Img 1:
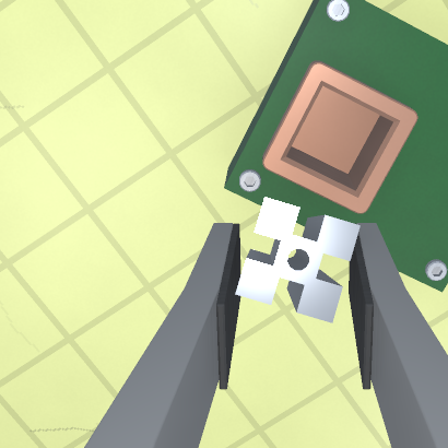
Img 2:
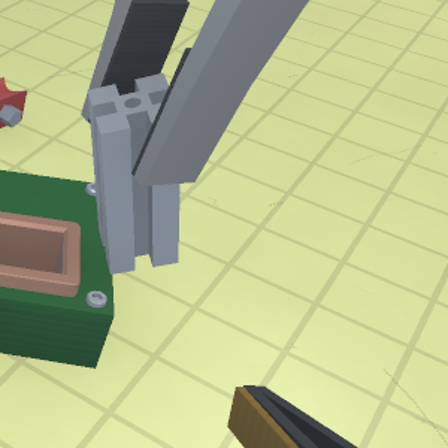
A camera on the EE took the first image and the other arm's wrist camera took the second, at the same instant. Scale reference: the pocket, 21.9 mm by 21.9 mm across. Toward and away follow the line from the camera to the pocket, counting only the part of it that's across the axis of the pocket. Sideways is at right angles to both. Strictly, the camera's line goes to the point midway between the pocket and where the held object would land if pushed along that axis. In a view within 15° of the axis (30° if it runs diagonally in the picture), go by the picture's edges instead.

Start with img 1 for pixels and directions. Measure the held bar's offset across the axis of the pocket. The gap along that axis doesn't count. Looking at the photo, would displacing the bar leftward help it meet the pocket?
No
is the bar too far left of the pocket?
yes
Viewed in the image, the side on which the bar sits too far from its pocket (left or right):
Left
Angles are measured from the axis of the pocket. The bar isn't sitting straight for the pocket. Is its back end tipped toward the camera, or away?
Toward
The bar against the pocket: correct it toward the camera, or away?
toward the camera
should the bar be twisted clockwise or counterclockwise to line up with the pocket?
clockwise
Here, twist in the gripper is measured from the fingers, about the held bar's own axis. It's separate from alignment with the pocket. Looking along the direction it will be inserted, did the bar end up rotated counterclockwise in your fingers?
No
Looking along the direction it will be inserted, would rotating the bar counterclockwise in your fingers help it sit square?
Yes
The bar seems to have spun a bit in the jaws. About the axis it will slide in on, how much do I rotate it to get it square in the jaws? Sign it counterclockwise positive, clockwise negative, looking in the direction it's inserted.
17°
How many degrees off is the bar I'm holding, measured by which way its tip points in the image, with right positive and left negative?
-5°
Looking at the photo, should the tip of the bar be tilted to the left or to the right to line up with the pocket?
To the right.
